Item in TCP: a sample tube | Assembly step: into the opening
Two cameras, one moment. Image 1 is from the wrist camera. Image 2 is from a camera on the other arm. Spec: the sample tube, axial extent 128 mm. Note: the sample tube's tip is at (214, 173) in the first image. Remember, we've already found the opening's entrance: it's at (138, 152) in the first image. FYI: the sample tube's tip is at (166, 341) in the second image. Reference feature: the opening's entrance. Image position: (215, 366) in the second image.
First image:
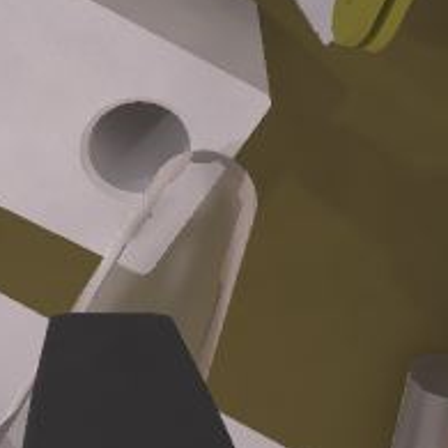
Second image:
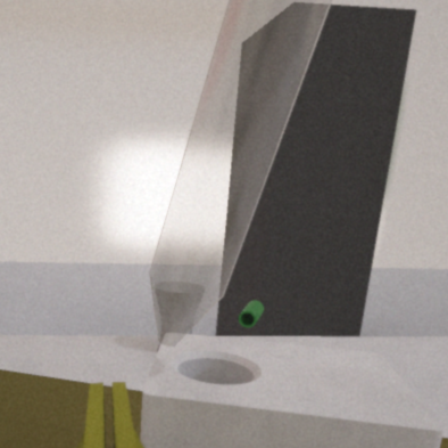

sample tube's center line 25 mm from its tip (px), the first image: (199, 208)
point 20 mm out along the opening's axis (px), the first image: (135, 194)
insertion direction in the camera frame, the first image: [0.14, -0.60, 0.79]
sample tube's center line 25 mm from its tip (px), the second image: (190, 268)
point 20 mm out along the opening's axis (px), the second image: (221, 307)
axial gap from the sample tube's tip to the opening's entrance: 10 mm
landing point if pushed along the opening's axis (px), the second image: (165, 370)
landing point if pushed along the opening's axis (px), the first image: (214, 153)
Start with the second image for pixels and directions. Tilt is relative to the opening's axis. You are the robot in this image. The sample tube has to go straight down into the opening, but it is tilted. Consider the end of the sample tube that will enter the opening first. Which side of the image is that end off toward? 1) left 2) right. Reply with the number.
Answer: 1
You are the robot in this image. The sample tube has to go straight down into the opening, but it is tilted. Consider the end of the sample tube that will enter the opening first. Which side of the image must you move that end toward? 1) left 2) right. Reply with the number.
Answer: 2
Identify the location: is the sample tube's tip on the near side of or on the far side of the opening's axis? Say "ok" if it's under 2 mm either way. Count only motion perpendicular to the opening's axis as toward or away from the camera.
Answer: near side
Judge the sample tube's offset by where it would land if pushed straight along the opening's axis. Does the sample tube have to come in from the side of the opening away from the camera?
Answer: No
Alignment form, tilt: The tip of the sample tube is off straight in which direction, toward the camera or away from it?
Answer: The tip is off straight by 6° away from the camera.
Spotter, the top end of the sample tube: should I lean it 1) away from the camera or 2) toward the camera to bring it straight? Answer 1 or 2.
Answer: 1
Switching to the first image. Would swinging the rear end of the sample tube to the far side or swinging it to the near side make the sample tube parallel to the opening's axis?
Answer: far side
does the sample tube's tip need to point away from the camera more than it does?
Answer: no
